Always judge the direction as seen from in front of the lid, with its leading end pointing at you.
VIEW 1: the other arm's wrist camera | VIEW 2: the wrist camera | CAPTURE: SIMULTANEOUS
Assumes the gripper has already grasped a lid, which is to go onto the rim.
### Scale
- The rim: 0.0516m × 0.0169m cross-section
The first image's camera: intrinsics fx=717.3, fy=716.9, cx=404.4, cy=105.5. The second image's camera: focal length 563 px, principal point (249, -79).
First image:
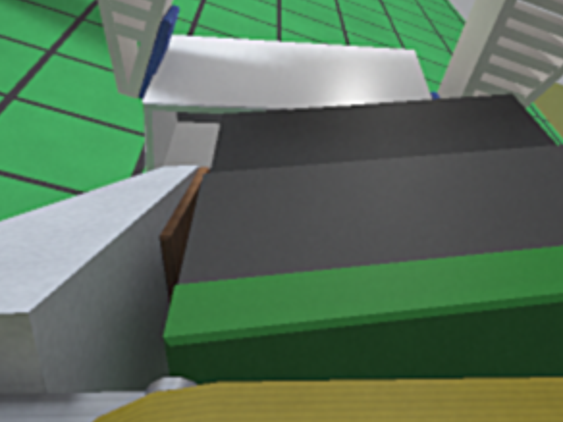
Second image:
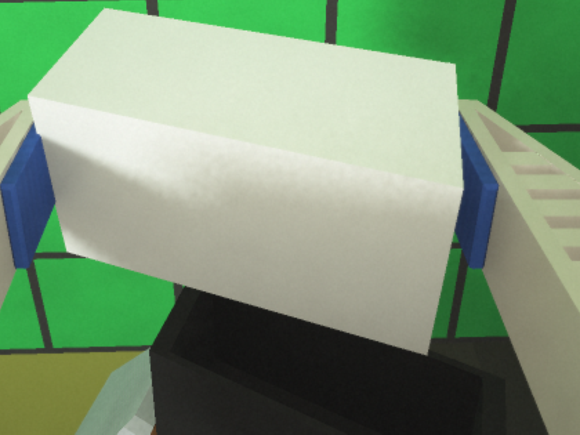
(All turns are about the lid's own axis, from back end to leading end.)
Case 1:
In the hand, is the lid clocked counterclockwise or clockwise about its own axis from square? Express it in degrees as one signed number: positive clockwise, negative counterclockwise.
-16
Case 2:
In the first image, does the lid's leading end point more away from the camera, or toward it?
toward
